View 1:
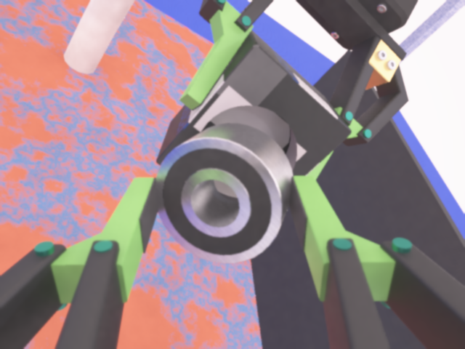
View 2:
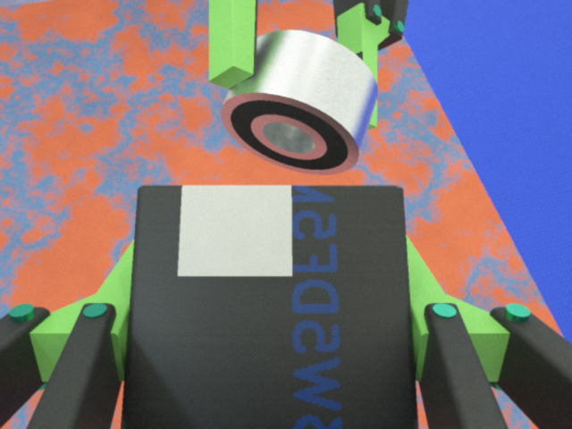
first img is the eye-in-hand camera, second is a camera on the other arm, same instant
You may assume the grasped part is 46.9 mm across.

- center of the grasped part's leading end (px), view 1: [234, 180]
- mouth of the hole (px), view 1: [246, 154]
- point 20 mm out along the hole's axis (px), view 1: [248, 174]
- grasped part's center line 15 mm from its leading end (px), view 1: [222, 194]
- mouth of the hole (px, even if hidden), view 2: [271, 221]
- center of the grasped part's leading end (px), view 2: [288, 138]
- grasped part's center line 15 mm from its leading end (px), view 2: [302, 100]
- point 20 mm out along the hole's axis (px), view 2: [271, 159]
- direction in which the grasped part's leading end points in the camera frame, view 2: [-0.32, 0.89, -0.33]
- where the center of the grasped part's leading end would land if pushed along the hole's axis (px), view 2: [288, 223]
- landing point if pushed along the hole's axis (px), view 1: [233, 151]
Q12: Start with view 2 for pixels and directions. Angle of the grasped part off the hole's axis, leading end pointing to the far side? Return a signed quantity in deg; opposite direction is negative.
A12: -7
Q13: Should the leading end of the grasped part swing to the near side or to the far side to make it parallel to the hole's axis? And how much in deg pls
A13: far side, 7 deg
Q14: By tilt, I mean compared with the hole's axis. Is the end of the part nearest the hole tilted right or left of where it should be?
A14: left
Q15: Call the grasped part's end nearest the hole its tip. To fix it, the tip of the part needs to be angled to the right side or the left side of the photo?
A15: It needs to be angled to the right side.
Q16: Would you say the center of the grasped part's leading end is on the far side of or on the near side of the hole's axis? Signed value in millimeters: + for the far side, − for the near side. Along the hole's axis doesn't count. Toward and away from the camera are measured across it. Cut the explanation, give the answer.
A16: 2.8
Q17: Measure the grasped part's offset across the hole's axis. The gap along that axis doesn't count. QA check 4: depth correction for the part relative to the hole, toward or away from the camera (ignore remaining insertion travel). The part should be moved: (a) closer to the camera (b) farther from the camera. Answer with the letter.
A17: a
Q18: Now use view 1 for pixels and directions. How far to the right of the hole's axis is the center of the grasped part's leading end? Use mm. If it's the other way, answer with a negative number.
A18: -5.8
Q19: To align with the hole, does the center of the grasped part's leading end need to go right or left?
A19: right
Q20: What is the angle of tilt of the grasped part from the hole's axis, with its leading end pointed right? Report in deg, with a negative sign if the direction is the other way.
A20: 18
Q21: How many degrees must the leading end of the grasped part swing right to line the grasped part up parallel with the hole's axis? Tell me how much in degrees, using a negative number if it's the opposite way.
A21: -18
